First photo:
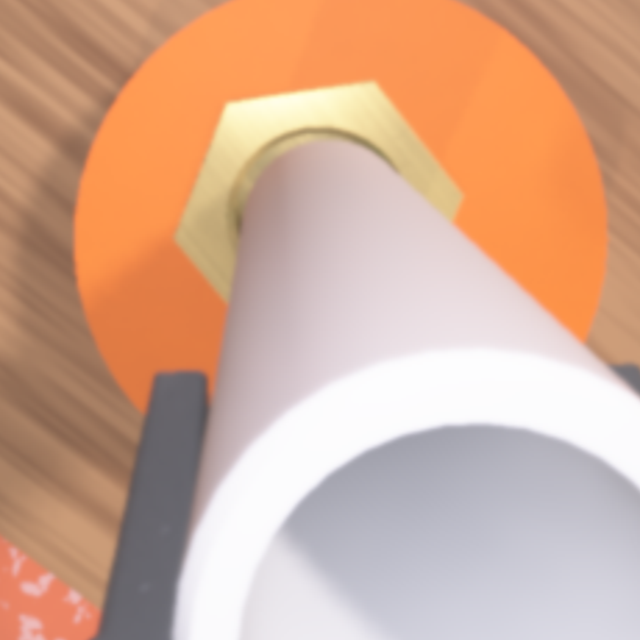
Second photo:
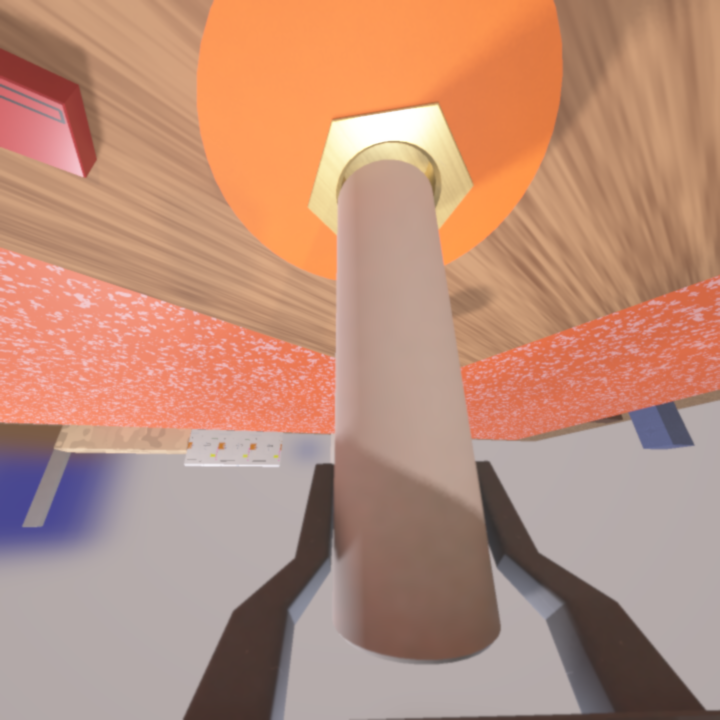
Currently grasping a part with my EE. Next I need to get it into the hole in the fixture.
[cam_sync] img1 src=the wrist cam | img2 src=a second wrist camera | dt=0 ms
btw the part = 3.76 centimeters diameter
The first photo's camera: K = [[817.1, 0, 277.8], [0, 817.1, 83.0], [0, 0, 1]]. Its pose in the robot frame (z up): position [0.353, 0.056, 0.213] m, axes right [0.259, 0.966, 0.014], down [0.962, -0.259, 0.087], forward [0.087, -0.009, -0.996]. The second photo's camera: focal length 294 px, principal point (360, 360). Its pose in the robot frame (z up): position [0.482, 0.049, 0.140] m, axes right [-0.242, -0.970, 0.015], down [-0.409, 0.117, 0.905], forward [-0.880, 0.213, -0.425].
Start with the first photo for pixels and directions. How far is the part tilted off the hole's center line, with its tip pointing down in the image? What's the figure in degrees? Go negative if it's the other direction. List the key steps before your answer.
Tip at (327, 224)
50 mm back along its center line: (349, 287)
If it were straight, that would be at (350, 303)
The difference has a component of 16.2 px up in the image
At about 6.03 px/mm, that's 16.2 / 6.03 = 2.7 mm
Its rear end leans asin(2.7 / 50) = 3° that way, so its tip points down in the image
Answer: +3
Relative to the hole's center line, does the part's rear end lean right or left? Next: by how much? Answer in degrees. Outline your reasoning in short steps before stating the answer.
Tip at (327, 224)
50 mm back along its center line: (349, 287)
If it were straight, that would be at (350, 303)
The difference has a component of 1.5 px left
At about 6.19 px/mm, that's 1.5 / 6.19 = 0.2 mm
Its rear end leans asin(0.2 / 50) = 0° that way
Answer: 0°
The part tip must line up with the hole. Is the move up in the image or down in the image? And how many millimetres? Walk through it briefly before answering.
Tip at (327, 224), hole at (318, 217)
Gap along the axis ≈ 5.6 mm
Pushed straight in, it lands at (325, 217)
Its miss has a component of 0.1 px up in the image
Scale that way ≈ 4.28 px/mm
Offset = 0.1 / 4.28 = 0.0 mm
Answer: 0.0 mm
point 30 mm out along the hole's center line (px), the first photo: (328, 256)
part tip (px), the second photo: (384, 206)
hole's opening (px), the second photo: (388, 197)
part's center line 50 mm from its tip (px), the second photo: (392, 315)
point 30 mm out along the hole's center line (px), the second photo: (392, 252)
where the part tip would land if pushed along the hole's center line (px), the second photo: (384, 197)
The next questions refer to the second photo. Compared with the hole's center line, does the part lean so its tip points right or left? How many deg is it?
0°
